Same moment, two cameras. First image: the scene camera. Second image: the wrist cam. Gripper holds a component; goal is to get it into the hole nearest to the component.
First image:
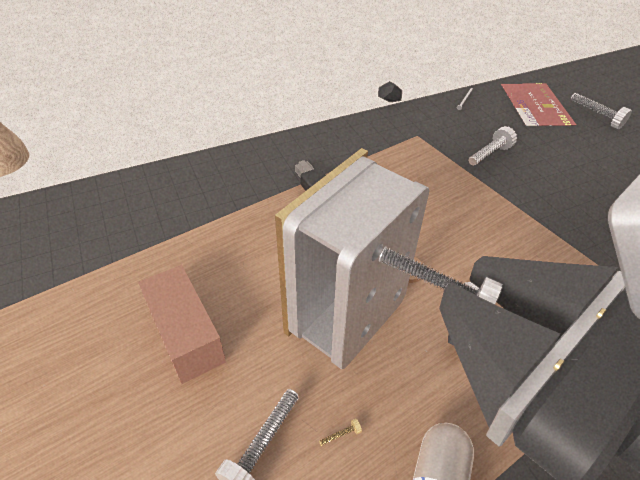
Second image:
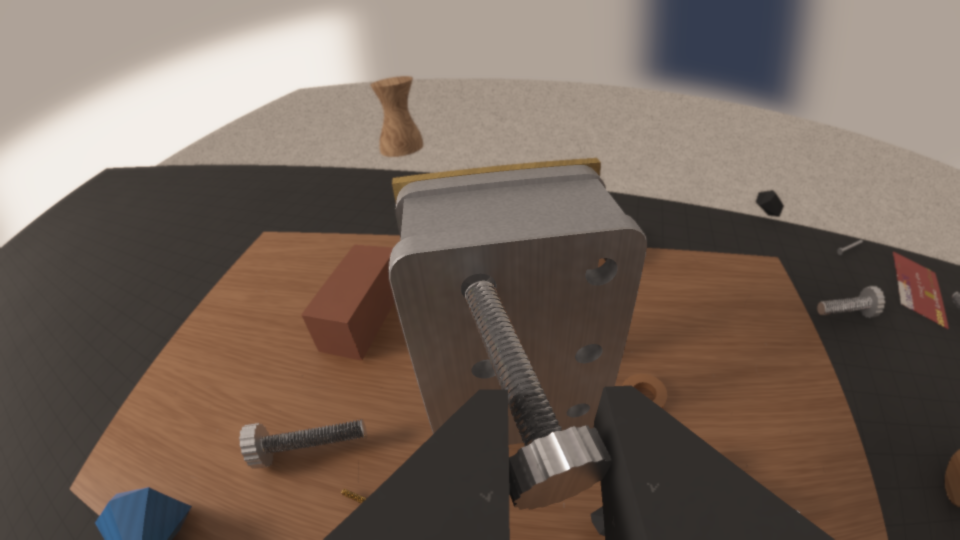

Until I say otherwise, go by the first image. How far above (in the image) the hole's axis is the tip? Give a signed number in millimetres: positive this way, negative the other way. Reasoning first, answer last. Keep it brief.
Tip at (382,253), hole at (377,252)
Gap along the axis ≈ 2.6 mm
Pushed straight in, it lands at (377,251)
Its miss has a component of 1.2 px toward the top of the picture
Scale that way ≈ 2.16 px/mm
Offset = 1.2 / 2.16 = 0.6 mm
So: 0.6
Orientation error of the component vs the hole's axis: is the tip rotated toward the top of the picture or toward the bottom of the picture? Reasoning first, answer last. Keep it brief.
Tip at (382,253)
30 mm back along its center line: (443,281)
If it were straight, that would be at (439,286)
The difference has a component of 6.6 px toward the top of the picture
At about 2.28 px/mm, that's 6.6 / 2.28 = 2.9 mm
Its rear end leans asin(2.9 / 30) = 6° that way, so its tip points toward the bottom of the picture
So: down
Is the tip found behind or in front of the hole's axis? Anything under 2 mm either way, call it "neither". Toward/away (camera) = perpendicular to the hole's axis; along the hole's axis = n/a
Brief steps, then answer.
The first image: tip at (382,253), hole at (377,252)
The second image: tip at (479,291), hole at (478,287)
Let g be the gap along the axis, d the offset away from the first image's camera, and s the offset downward in the first image
s ≈ -0.6 mm
In the first image it looks 2.2 mm out along the axis: 0.95 g + 0.32 d = 2.2
In the second image it looks 0.1 mm across the axis (right is positive): 0.58 d - 0.81 s = 0.1
Solving: g = 2.5 mm, d = -0.7 mm
So: neither
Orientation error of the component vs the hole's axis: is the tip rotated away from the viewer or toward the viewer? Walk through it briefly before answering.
If it were straight, the component would be seen about 72° from end-on
It's seen about 81° from end-on
Its rear end leans 81 - 72 = 9° away from the viewer, so its tip points toward the viewer
So: toward
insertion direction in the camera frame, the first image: [-0.78, -0.46, 0.43]
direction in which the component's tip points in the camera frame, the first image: [-0.87, -0.40, 0.28]
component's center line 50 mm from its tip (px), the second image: (559,474)
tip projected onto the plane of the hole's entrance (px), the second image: (478,285)
